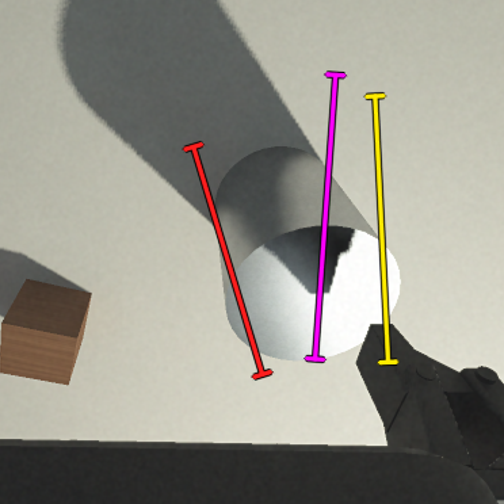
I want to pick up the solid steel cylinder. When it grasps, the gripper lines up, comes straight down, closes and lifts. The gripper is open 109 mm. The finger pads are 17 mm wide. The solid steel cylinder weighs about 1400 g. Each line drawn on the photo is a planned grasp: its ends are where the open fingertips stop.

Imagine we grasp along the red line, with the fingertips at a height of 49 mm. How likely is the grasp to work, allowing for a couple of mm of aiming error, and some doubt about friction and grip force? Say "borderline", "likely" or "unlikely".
unlikely
